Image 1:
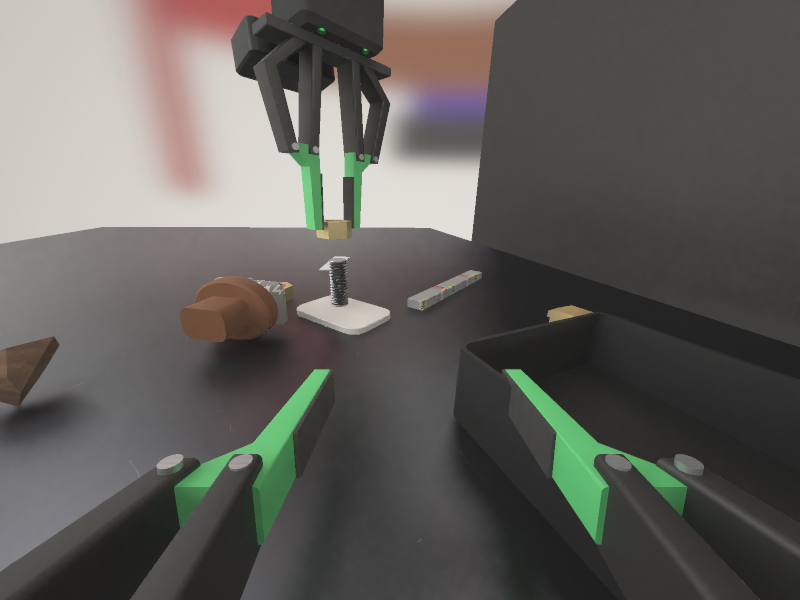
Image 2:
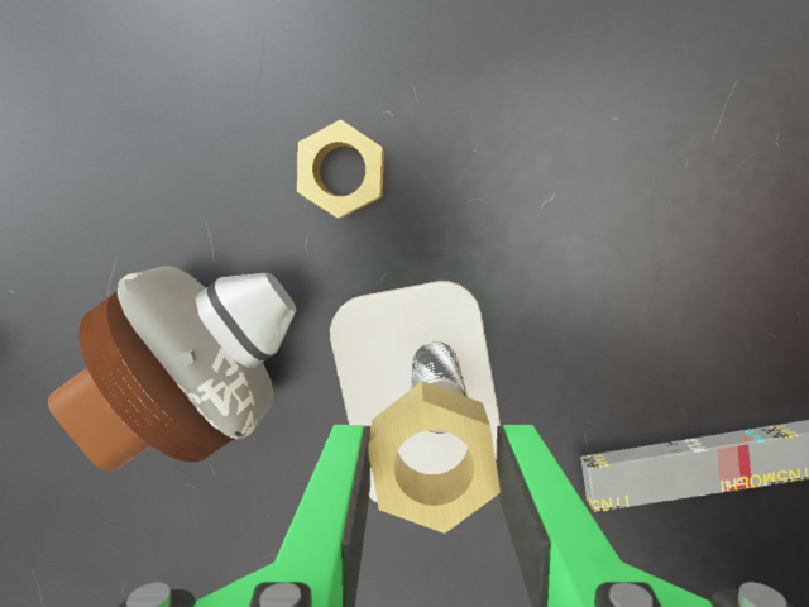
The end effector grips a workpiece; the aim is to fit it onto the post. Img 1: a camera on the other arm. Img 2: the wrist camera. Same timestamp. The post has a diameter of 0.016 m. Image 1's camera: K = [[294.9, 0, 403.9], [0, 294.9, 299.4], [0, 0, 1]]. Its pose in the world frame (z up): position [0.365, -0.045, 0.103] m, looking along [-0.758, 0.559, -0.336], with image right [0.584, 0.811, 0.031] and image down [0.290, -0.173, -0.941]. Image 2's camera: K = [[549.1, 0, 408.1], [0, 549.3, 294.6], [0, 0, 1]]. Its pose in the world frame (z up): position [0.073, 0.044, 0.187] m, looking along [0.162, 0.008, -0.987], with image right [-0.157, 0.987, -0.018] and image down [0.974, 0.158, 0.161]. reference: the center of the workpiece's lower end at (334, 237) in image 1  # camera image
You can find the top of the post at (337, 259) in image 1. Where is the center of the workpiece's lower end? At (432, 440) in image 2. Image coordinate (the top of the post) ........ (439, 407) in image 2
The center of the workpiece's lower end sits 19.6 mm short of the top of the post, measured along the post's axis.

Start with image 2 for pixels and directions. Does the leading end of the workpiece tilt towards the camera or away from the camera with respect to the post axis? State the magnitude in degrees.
0°
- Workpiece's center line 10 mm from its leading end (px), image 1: (334, 225)
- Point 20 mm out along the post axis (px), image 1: (336, 236)
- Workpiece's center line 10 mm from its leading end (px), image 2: (433, 460)
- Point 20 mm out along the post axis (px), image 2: (443, 438)
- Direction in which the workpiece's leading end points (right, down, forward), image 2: [0.02, -0.16, 0.99]
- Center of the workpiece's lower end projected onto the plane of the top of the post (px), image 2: (430, 409)
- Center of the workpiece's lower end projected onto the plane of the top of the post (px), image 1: (335, 260)
